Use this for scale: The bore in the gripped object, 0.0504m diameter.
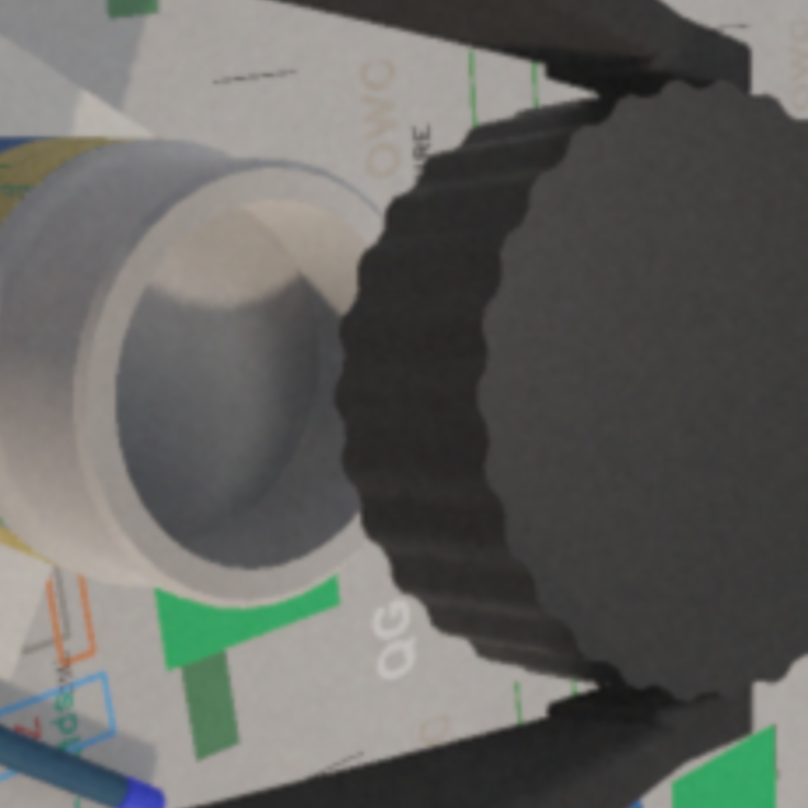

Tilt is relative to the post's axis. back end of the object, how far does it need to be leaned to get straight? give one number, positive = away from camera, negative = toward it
+8°
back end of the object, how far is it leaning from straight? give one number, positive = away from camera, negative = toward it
-8°
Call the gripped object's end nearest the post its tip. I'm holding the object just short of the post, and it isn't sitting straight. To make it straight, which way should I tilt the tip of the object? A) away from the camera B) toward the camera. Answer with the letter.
B
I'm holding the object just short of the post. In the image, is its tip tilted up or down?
Down
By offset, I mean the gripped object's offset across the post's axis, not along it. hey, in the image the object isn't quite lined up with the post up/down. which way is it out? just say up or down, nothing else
up
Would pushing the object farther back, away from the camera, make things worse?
Yes
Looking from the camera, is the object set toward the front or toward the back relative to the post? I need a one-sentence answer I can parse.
It is set toward the back.
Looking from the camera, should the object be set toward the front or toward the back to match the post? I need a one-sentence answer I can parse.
It should be set toward the front.
